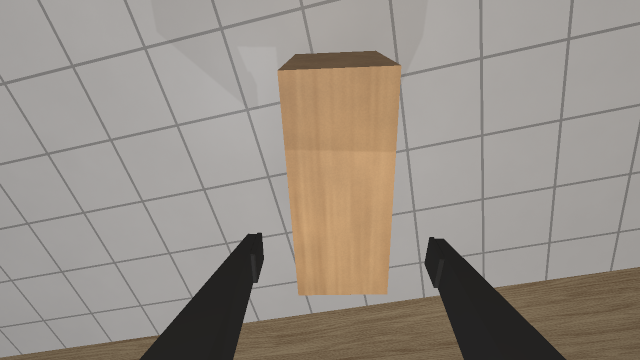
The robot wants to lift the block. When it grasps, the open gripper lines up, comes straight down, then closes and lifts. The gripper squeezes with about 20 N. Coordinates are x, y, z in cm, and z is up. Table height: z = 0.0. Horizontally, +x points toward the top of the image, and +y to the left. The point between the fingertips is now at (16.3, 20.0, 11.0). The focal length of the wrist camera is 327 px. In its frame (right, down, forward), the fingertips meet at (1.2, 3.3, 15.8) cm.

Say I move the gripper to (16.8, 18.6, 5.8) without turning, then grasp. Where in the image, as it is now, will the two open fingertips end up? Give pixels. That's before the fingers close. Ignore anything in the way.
(301, 188) and (428, 191)

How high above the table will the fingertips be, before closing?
5.8 cm

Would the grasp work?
No.

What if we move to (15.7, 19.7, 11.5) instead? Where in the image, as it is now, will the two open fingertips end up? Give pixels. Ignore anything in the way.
(268, 262) and (433, 267)

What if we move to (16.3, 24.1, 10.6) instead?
(183, 239) and (340, 243)
